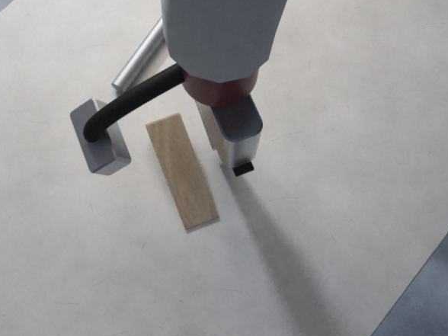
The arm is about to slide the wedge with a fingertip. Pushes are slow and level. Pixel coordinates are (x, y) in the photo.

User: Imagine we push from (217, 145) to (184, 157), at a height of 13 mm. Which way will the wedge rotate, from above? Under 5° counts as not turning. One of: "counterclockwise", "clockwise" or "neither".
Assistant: neither

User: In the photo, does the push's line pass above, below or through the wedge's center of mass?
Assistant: Through it

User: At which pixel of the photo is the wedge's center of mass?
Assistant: (177, 160)

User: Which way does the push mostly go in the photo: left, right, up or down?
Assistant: left
